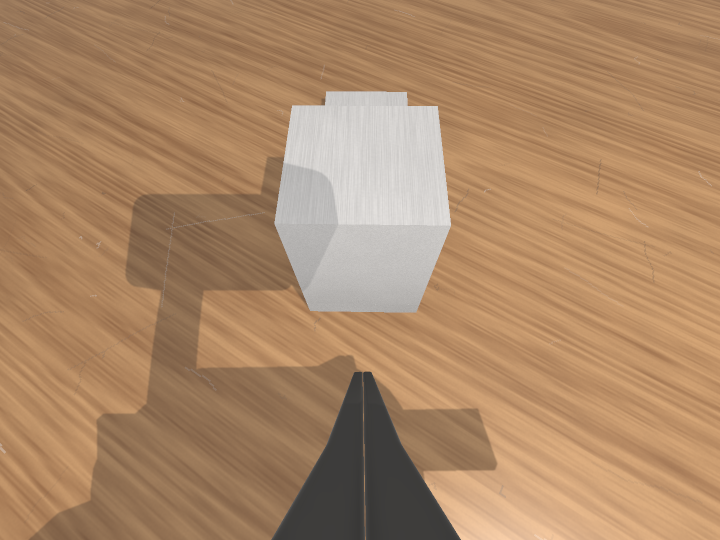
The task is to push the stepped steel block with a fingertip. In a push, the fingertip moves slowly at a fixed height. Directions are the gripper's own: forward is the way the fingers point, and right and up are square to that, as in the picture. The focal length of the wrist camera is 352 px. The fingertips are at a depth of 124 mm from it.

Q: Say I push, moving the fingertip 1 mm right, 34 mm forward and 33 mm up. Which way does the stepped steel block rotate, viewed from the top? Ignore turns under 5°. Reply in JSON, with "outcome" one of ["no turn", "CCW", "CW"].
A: {"outcome": "no turn"}

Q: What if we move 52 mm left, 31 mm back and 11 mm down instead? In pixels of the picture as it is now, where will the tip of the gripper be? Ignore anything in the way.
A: [178, 488]

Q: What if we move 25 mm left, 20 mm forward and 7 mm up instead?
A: [298, 334]
